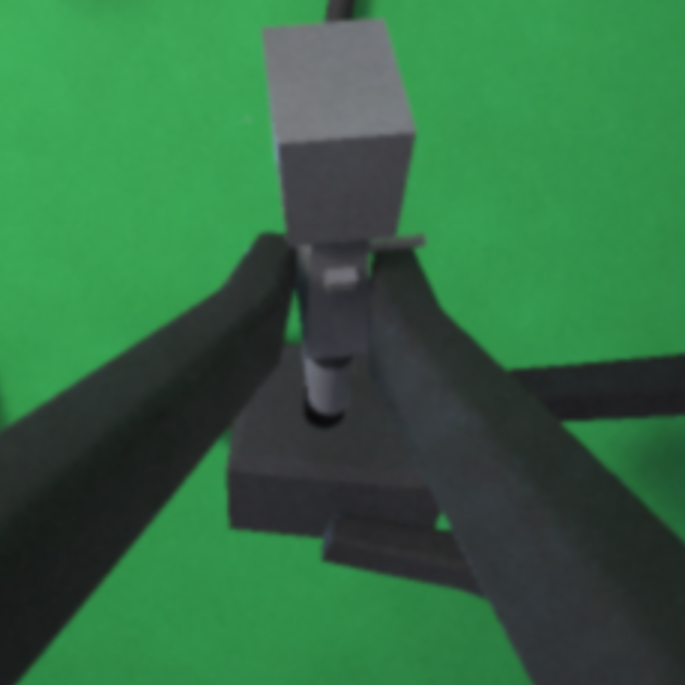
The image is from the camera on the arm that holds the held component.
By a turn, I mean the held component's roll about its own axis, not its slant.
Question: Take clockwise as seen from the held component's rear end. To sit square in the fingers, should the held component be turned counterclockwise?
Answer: no
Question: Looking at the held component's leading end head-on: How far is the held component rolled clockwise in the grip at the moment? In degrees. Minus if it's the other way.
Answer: +12
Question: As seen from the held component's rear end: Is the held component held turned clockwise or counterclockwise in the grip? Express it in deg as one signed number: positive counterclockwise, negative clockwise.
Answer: +12
